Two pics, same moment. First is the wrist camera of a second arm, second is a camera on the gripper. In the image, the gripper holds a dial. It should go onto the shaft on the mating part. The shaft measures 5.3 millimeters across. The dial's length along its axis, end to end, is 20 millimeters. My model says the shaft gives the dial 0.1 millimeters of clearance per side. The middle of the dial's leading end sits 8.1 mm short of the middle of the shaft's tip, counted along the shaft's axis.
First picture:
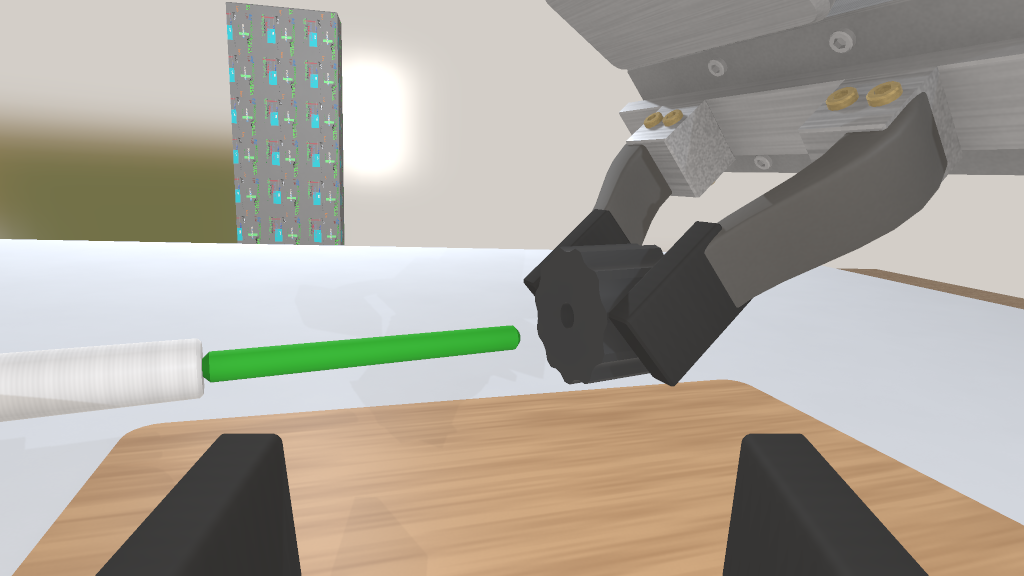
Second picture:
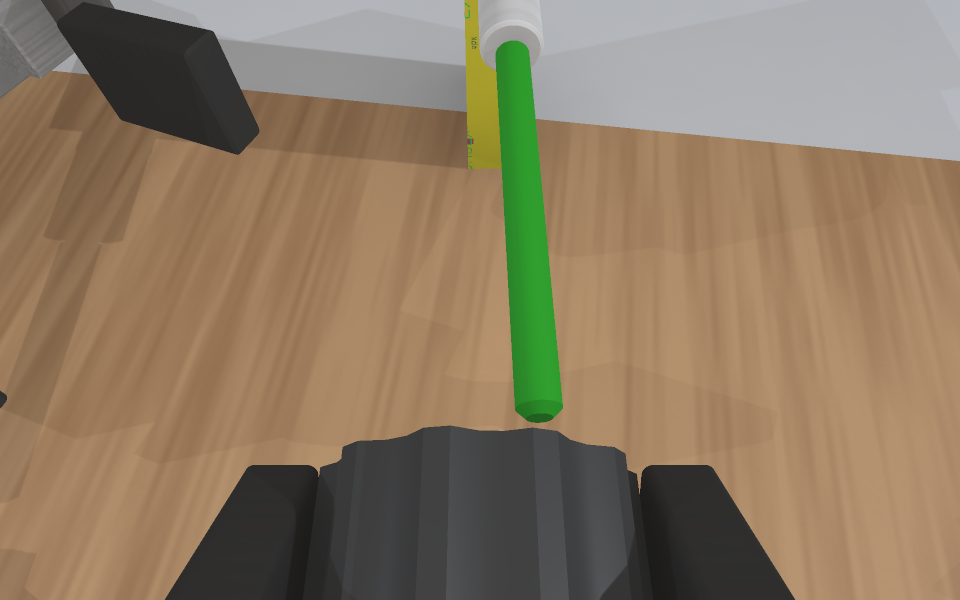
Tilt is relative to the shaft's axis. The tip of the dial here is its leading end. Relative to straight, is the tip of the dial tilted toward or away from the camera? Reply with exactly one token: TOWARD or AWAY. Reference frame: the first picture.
AWAY
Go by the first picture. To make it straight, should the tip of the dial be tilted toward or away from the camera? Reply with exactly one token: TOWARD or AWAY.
TOWARD
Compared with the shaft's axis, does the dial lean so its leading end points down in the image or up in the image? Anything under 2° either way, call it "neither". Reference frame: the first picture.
neither
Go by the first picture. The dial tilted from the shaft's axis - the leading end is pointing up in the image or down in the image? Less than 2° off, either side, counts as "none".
none
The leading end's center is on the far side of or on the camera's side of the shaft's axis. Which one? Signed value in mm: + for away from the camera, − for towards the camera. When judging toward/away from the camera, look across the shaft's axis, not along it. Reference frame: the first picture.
-8.3
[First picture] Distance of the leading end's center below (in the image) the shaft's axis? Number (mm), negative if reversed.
-3.5
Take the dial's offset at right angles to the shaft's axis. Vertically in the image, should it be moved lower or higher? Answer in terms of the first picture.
Lower
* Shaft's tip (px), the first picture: [517, 336]
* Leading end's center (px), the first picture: [567, 315]
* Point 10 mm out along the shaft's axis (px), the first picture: [556, 333]
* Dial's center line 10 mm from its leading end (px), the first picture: [606, 311]
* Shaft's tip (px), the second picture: [539, 418]
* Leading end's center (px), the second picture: [478, 480]
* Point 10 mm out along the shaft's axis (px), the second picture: [546, 512]
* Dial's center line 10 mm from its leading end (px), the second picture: [478, 594]
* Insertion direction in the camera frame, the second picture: [-0.03, -0.87, 0.50]
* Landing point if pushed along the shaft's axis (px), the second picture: [476, 400]
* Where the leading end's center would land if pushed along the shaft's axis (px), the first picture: [533, 318]
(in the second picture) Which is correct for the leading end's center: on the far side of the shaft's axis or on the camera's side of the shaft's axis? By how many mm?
Camera's side, 6.2 mm
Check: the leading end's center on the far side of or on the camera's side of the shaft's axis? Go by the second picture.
Camera's side
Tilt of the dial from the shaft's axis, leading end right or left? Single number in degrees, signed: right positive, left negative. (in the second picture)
1
